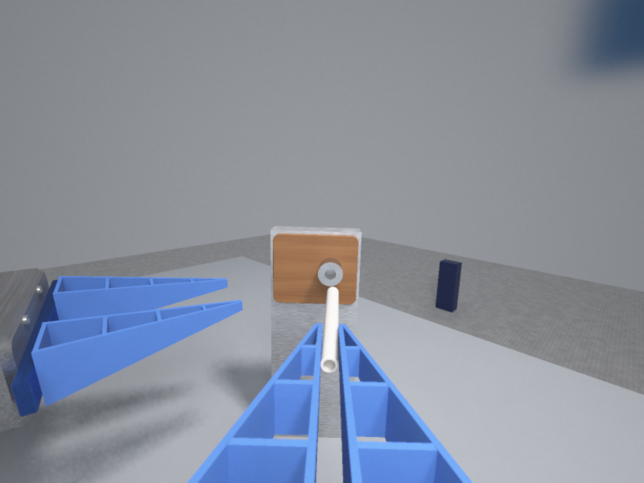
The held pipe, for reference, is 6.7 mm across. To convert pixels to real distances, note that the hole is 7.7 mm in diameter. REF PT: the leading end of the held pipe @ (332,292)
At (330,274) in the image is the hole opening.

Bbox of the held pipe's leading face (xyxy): [327, 286, 338, 297]
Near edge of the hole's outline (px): (330,269)
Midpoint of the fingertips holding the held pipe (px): (330,330)
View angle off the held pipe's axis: 22°
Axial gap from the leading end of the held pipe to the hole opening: 40 mm
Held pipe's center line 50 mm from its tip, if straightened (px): (333,334)
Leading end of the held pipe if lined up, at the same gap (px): (330,296)
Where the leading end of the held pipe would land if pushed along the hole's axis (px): (332,271)
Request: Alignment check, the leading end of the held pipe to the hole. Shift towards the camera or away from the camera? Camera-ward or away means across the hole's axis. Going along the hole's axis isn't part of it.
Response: Away
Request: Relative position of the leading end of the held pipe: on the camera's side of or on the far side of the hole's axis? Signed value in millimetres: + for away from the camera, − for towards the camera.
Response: -2
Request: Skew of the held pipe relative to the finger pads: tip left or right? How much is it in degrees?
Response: Right, 2°
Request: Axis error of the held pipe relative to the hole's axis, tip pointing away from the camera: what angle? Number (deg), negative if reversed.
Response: -1
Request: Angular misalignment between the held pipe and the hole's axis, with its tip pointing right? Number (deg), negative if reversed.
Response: 2
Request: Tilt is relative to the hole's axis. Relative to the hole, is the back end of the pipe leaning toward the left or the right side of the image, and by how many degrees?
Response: Toward the left side, 2 degrees
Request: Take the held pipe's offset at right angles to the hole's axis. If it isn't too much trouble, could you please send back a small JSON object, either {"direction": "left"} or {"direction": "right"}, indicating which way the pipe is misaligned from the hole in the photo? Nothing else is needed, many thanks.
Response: {"direction": "right"}
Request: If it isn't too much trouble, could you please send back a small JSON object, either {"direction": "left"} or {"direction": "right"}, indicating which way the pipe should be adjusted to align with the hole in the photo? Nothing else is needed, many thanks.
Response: {"direction": "left"}
